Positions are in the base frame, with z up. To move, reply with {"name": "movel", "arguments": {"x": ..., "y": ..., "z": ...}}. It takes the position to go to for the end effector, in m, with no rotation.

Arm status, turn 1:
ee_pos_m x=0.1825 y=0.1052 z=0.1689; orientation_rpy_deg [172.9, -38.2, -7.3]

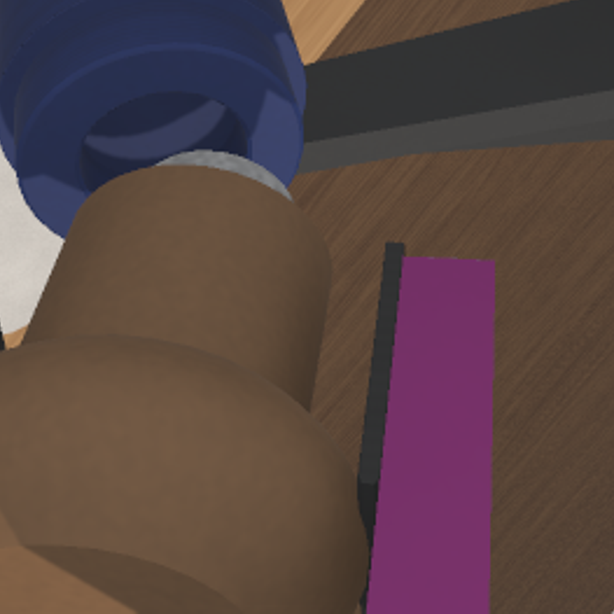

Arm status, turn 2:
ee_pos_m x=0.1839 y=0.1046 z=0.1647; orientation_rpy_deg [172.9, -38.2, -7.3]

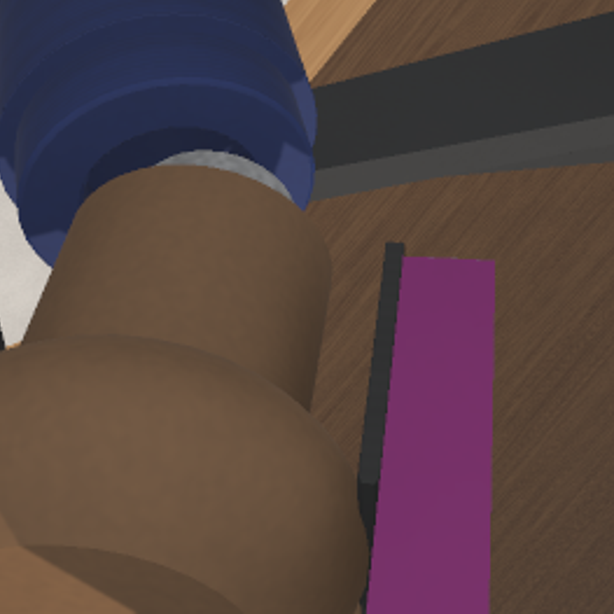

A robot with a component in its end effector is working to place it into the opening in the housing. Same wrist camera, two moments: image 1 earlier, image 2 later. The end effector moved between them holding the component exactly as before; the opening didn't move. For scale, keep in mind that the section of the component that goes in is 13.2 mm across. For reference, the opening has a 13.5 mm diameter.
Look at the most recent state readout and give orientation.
[172.9, -38.2, -7.3]

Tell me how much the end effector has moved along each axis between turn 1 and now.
x=0.0014 y=-0.0006 z=-0.0042
